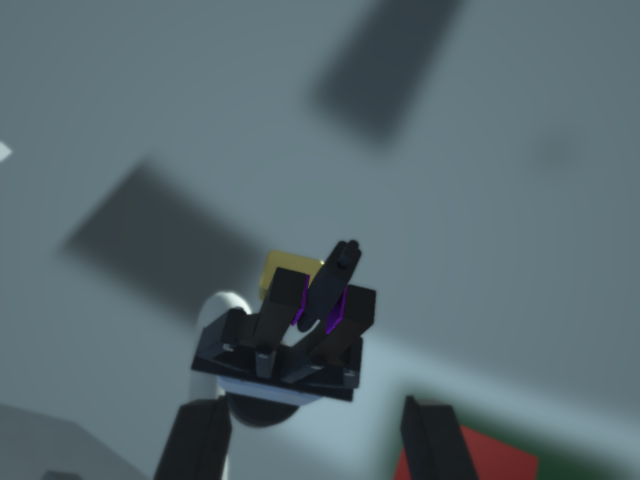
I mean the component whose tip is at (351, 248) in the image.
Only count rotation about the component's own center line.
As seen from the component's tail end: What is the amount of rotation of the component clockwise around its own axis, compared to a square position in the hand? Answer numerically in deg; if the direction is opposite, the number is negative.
-15.7

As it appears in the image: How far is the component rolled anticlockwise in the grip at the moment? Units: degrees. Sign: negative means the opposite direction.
-15.7
